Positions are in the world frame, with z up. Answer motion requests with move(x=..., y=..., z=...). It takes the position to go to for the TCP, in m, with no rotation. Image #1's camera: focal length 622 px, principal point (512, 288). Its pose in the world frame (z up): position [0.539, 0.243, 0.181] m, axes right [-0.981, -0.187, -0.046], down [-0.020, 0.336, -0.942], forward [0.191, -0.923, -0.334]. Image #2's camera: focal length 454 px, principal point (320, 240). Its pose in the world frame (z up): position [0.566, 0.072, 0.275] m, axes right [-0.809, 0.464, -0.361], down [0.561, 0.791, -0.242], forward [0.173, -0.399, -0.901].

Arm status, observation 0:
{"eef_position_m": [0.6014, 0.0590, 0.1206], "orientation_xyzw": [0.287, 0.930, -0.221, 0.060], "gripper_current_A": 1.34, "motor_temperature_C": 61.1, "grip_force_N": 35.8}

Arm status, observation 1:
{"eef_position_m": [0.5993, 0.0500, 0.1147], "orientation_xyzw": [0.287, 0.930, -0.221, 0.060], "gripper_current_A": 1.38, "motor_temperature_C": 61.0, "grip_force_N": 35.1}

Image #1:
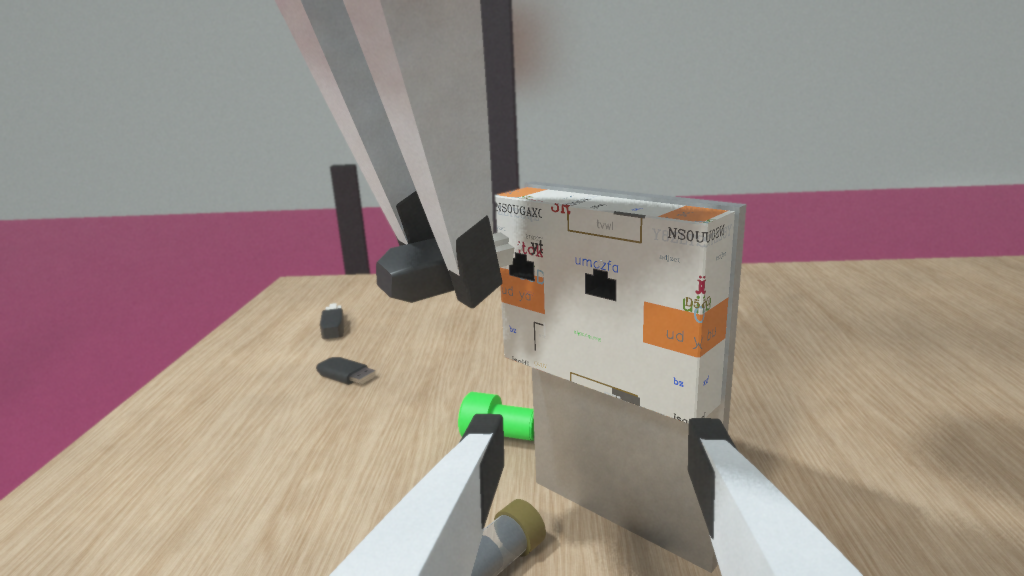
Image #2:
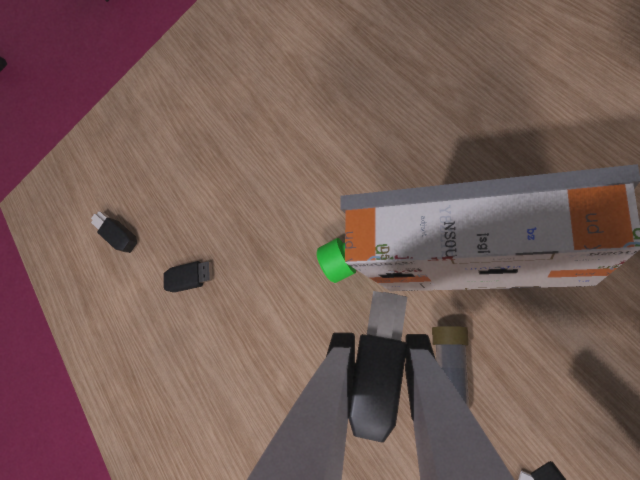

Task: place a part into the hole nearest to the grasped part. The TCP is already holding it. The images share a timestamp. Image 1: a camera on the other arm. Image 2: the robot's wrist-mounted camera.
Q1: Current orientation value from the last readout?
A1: [0.287, 0.930, -0.221, 0.060]
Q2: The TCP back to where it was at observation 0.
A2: move(x=0.6014, y=0.0590, z=0.1206)
